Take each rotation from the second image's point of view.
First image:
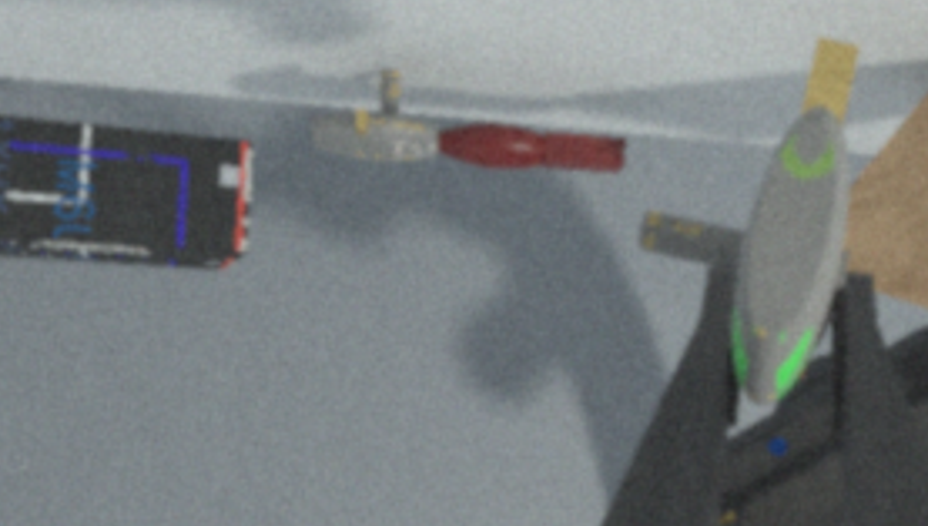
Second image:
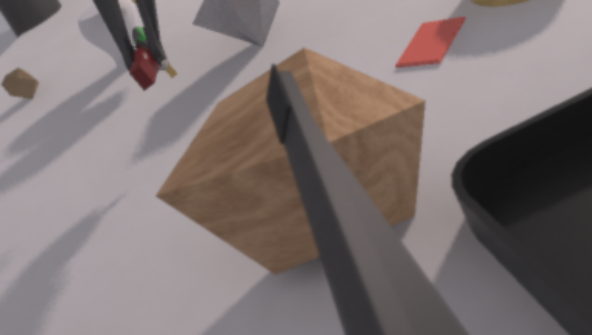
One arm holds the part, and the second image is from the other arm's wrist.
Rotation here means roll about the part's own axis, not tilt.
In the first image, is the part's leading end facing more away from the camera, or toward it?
Away
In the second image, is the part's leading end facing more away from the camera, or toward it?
Toward
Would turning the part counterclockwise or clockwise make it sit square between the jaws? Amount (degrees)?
Clockwise, 11°
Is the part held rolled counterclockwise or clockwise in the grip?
Counterclockwise
